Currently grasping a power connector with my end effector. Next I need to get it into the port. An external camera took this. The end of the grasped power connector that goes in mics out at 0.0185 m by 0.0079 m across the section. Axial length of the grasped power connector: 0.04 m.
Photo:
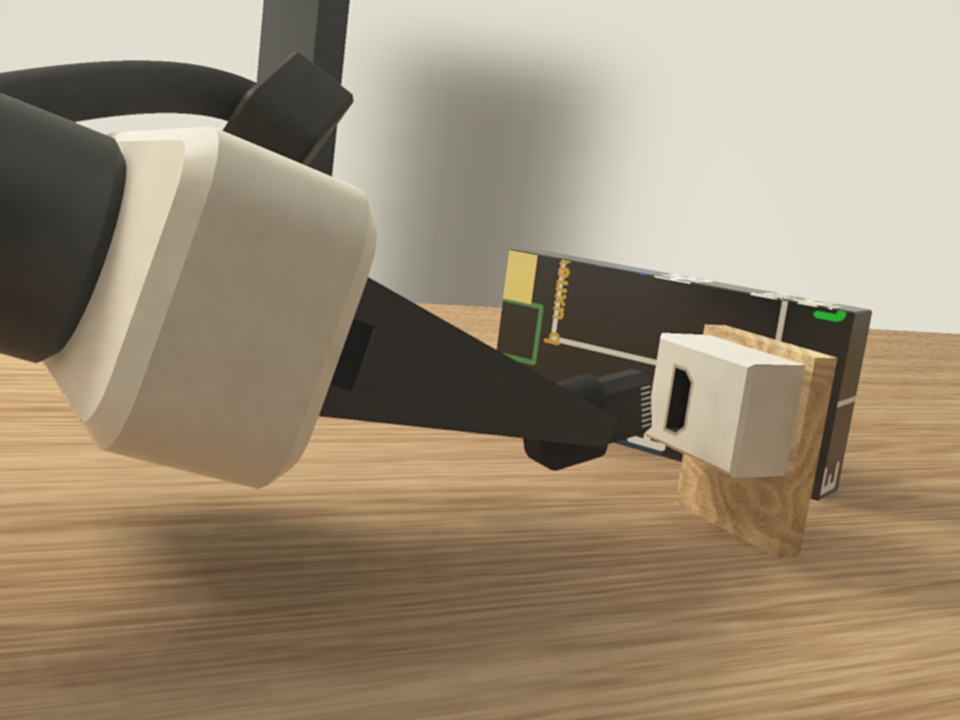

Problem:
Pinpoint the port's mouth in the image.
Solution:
(679, 401)
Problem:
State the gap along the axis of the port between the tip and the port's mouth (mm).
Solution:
14.6
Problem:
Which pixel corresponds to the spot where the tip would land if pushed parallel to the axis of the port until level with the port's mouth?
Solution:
(682, 402)
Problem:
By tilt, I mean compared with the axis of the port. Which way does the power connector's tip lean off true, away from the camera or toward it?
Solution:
Away
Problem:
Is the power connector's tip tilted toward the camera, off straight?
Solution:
No.
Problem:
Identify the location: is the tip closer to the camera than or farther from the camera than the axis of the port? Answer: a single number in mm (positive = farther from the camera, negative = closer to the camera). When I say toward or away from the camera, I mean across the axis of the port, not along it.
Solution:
-1.5
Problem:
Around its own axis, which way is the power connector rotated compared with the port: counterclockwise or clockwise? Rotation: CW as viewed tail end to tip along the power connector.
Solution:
counterclockwise
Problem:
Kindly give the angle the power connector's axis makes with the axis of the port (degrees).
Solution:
13
